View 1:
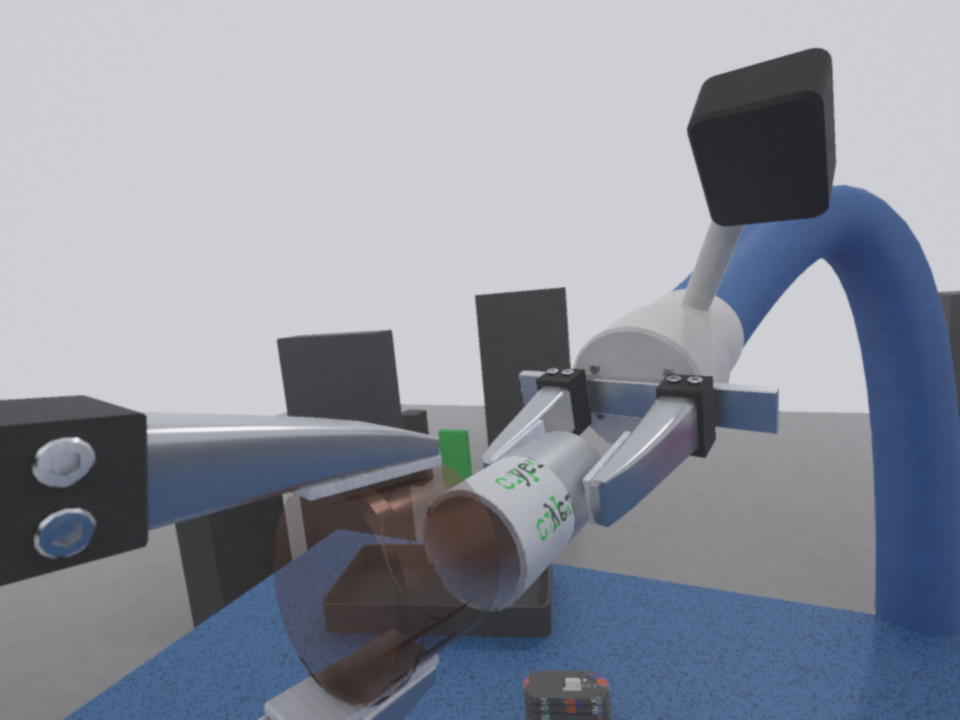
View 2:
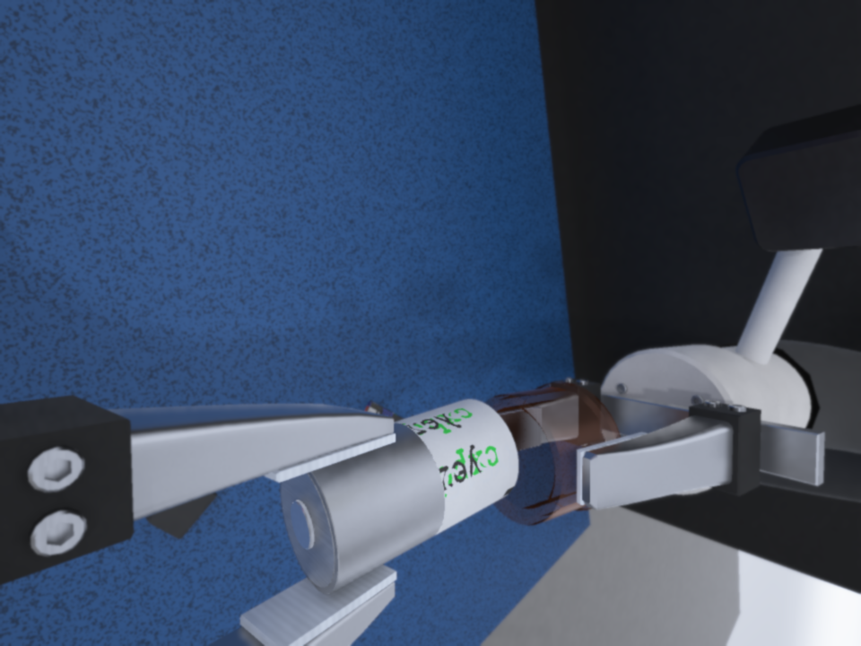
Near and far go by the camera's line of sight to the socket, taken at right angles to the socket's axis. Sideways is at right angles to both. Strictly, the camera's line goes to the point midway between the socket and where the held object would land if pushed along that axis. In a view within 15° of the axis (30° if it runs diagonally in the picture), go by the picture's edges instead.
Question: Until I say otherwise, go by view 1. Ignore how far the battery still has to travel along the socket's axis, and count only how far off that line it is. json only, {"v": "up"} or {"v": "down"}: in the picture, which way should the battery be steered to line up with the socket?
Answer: {"v": "up"}

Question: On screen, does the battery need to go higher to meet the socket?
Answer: Yes

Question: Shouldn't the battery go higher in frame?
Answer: Yes

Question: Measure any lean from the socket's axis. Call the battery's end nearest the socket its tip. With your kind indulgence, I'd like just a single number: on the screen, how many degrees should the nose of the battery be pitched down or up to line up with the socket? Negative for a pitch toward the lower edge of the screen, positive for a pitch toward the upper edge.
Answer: +8°

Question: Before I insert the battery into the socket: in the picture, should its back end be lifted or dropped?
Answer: Dropped

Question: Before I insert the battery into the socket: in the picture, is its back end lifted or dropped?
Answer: Lifted

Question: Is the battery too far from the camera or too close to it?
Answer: Too close to the camera, by 1 mm.

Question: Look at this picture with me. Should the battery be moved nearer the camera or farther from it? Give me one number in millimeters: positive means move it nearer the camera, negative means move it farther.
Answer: -1 mm

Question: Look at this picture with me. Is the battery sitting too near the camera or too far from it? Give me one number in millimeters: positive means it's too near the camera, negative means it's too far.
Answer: +1 mm
